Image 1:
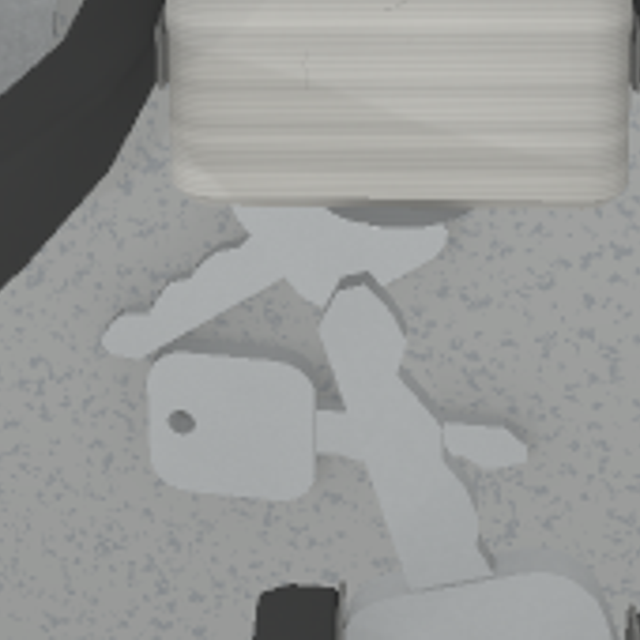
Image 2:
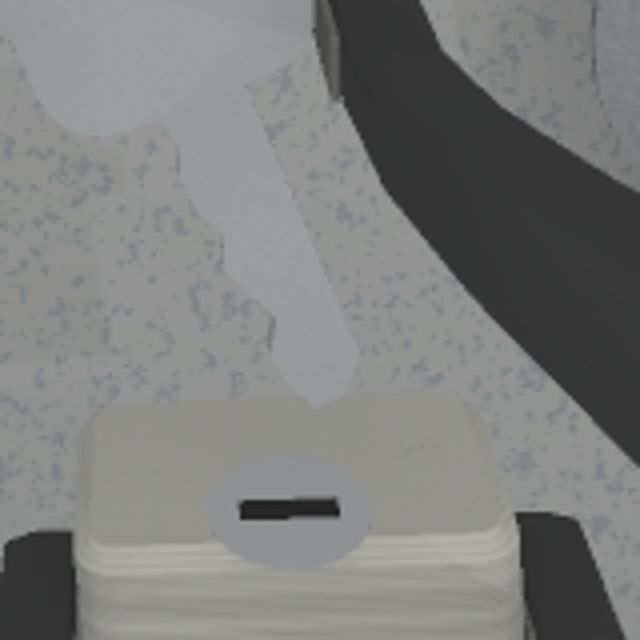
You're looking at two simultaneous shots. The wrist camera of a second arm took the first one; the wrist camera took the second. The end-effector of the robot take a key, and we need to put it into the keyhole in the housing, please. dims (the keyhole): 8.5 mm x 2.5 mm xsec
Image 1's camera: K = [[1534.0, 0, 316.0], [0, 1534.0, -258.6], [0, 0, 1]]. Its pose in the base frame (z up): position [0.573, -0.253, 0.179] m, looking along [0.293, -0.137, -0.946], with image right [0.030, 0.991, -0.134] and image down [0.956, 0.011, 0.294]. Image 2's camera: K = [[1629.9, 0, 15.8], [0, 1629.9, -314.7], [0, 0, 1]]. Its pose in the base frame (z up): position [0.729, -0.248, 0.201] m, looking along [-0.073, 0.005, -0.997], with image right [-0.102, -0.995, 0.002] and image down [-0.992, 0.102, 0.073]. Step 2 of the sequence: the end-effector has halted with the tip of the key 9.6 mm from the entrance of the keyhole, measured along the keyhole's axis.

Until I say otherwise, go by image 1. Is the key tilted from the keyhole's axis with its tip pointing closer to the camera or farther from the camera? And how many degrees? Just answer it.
0°
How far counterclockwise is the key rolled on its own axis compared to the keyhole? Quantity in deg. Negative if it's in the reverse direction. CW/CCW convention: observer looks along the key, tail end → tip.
5
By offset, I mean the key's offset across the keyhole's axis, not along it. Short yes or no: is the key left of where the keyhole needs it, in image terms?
Yes
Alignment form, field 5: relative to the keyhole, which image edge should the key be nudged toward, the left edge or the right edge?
Right edge
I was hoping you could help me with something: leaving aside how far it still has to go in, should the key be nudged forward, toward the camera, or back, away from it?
forward
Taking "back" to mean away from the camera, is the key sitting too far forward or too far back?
too far back
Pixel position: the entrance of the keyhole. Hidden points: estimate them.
(399, 186)
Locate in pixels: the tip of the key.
(352, 280)
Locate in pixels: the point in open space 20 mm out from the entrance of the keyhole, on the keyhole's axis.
(399, 403)
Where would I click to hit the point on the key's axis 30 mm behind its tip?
(456, 578)
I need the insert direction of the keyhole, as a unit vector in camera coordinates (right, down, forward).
[-0.01, -0.98, -0.18]
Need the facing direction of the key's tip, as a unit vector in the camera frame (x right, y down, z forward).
[-0.31, -0.94, -0.16]
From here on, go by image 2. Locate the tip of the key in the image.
(326, 395)
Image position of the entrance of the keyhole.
(289, 509)
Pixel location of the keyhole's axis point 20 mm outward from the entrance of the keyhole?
(272, 297)
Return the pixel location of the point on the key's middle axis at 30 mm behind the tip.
(194, 89)
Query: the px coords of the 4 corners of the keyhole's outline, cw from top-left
(238, 501), (337, 497), (341, 517), (239, 521)
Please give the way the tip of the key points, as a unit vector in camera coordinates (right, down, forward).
[0.39, 0.91, 0.15]
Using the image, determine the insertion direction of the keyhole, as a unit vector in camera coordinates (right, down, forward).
[0.10, 0.98, 0.19]
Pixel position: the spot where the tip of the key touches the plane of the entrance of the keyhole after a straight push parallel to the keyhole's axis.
(333, 494)
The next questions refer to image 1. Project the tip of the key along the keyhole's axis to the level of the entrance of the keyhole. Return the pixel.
(351, 177)
